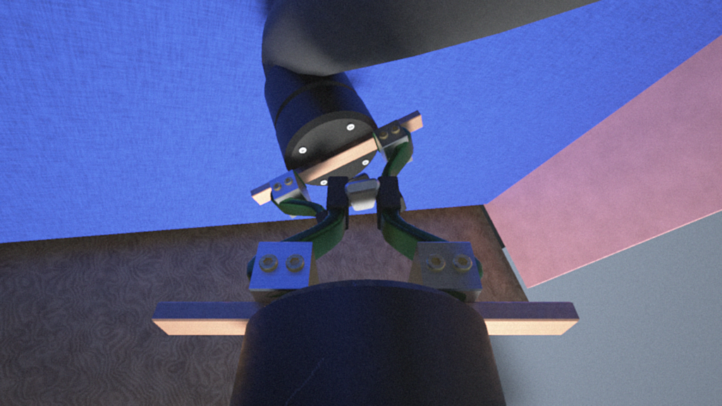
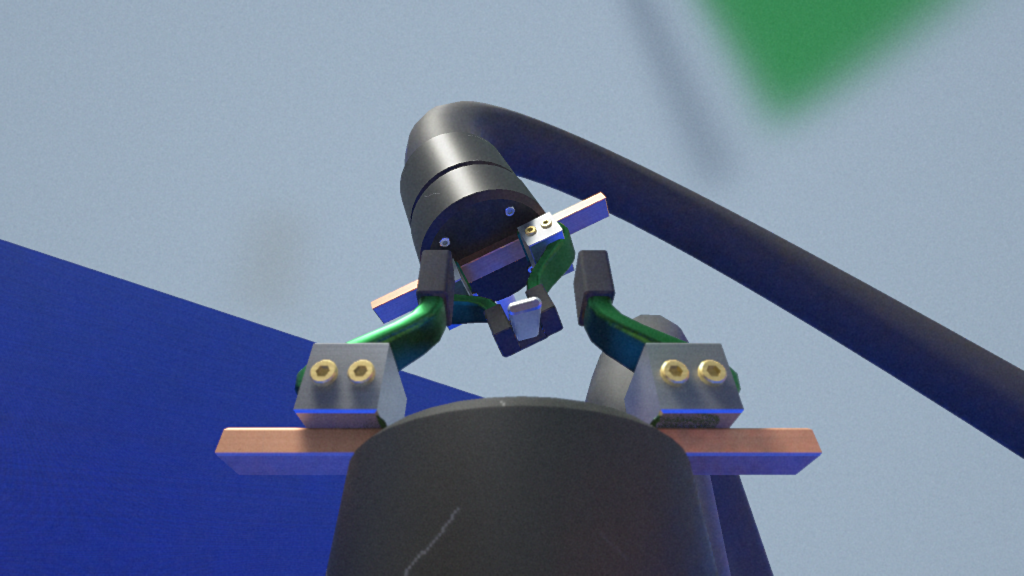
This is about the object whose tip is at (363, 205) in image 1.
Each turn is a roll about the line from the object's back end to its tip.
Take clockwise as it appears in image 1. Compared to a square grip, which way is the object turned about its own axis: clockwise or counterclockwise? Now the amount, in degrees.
Counterclockwise, 10.8°

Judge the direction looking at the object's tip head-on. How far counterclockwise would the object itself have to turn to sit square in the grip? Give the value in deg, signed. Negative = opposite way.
10.8

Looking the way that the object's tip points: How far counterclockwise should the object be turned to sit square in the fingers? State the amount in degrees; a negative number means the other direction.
-10.8
